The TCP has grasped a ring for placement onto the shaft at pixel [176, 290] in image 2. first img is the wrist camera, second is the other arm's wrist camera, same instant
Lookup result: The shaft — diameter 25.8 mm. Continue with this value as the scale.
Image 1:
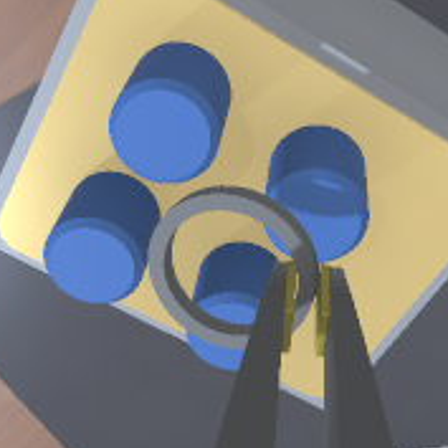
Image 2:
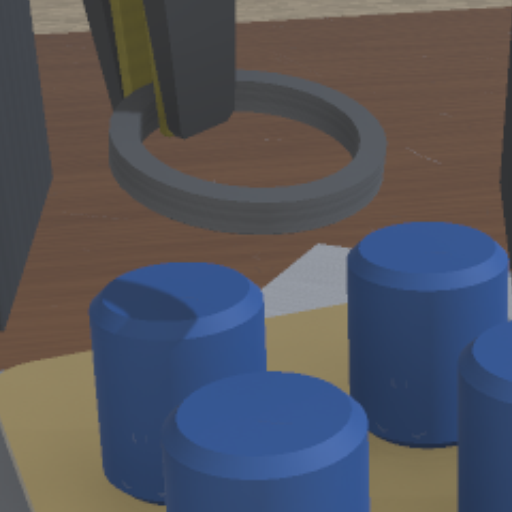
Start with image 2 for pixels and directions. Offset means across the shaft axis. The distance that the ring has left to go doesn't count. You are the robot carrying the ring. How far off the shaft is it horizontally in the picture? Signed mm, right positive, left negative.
+11 mm

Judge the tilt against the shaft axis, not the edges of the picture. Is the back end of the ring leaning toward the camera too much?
Yes

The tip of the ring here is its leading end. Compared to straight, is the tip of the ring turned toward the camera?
No

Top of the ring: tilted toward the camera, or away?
Toward

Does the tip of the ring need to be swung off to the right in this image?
Yes.

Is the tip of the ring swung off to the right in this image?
No.

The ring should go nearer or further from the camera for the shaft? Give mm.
Further, 13 mm.

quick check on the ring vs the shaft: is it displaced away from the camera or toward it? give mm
toward the camera, 13 mm
